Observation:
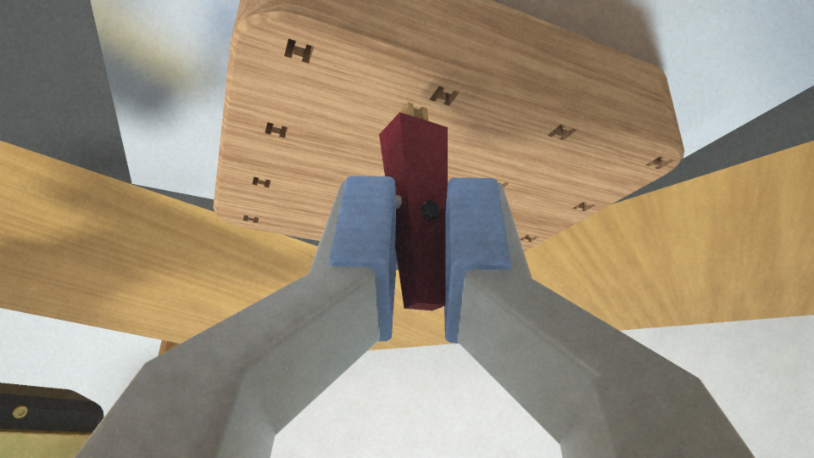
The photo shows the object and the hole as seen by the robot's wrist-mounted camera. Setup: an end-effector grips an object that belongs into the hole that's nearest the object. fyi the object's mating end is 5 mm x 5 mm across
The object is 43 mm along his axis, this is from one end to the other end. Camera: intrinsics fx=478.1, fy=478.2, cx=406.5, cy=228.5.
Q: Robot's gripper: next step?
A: Swing the object's rear end 5° to the left and 2° toward the viewer, pivoting on its tip. Roll it 8° anticlockwise, as seen from its rear end. Shift the object 7.2 mm to the right and 3.0 mm away from the viewer. Then push it straight in.
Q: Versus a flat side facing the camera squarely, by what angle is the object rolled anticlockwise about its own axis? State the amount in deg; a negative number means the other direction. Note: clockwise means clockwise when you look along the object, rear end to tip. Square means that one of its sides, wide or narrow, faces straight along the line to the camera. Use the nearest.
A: -34
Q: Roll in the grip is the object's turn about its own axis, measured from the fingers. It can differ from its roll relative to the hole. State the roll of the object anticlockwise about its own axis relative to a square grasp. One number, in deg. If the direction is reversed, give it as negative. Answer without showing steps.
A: -32
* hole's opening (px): (444, 96)
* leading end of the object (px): (411, 110)
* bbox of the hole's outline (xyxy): [429, 86, 459, 105]
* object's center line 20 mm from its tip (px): (417, 192)
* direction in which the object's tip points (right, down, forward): [-0.05, -0.92, 0.38]
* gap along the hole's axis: 6.6 mm
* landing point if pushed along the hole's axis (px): (412, 87)
